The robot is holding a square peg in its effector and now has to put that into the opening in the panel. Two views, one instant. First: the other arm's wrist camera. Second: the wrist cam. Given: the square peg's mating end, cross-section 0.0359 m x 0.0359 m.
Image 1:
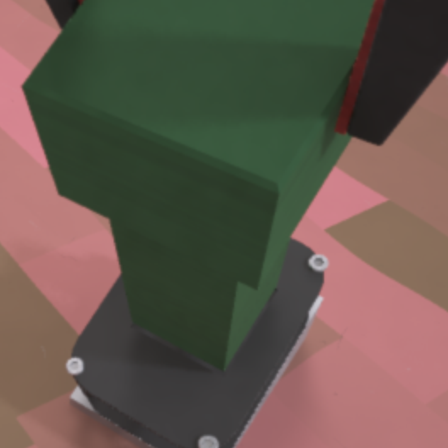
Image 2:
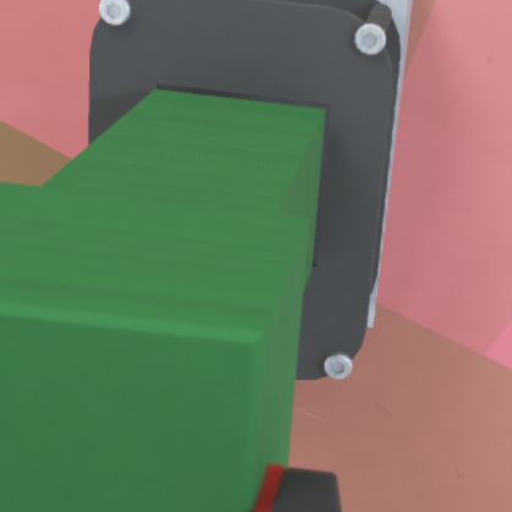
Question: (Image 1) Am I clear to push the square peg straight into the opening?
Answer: Yes. It's lined up and straight, so slide it straight in.
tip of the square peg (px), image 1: [203, 304]
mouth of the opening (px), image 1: [203, 308]
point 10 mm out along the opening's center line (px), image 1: [203, 297]
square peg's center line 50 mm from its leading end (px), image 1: [206, 238]
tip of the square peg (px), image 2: [235, 181]
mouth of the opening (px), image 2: [238, 177]
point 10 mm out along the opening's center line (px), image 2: [229, 190]
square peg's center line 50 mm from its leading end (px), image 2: [183, 261]
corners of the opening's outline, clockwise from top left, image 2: [156, 83], [330, 103], [316, 266], [150, 247]
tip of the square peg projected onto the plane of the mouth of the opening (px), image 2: [238, 176]
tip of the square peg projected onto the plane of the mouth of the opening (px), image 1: [203, 307]
